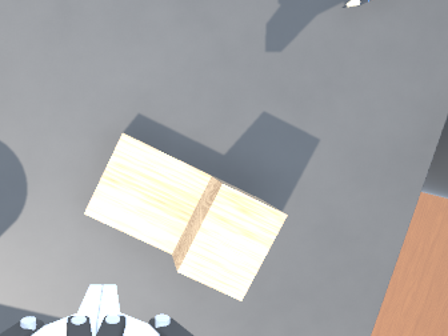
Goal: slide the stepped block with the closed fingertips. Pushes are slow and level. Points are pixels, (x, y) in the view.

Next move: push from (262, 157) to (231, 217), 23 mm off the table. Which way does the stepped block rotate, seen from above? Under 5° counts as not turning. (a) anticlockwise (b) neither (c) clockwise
c
